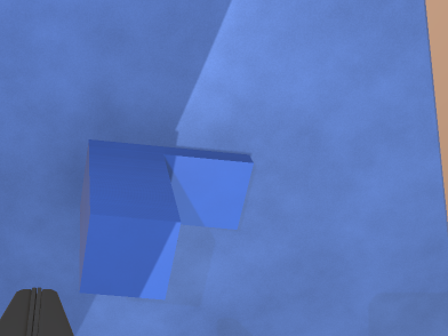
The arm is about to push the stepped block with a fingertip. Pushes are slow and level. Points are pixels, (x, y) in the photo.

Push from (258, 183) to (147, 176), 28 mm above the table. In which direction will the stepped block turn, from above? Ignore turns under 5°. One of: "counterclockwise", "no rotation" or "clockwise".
counterclockwise
